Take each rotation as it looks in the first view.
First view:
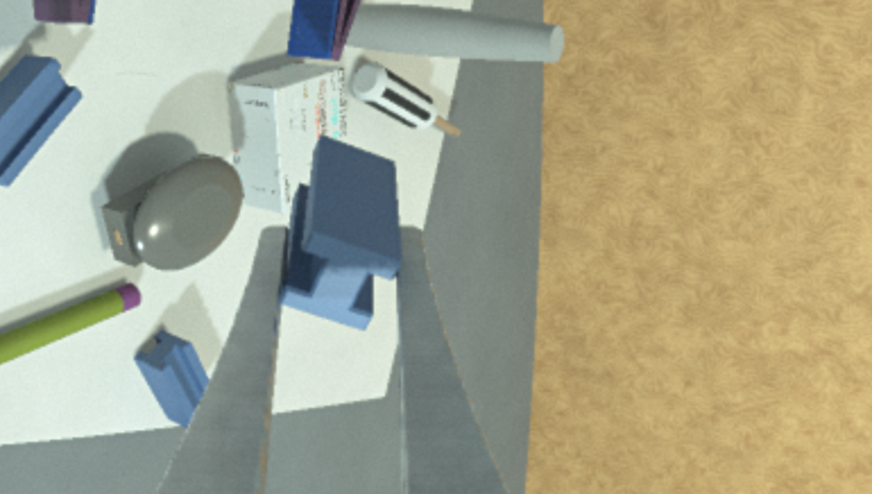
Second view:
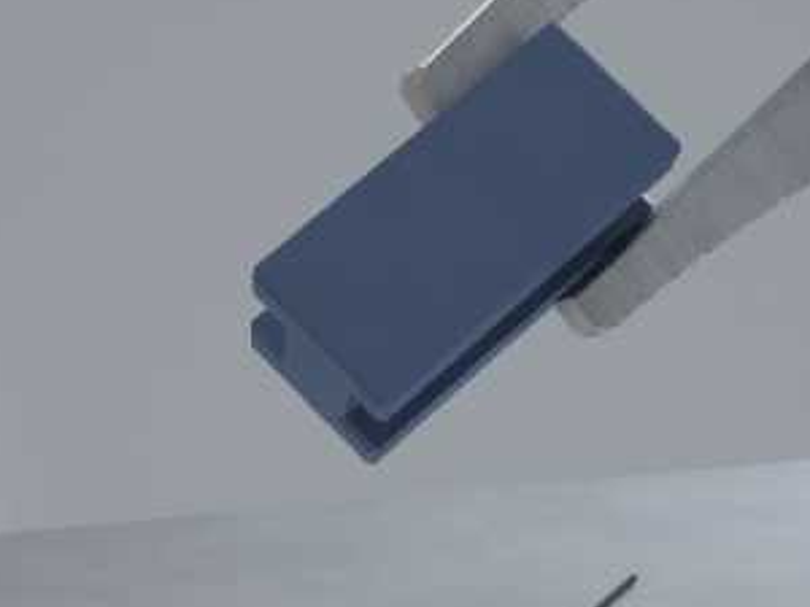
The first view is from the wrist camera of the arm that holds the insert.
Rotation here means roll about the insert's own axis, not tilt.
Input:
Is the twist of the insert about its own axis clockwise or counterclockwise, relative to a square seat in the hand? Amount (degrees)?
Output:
clockwise, 23°
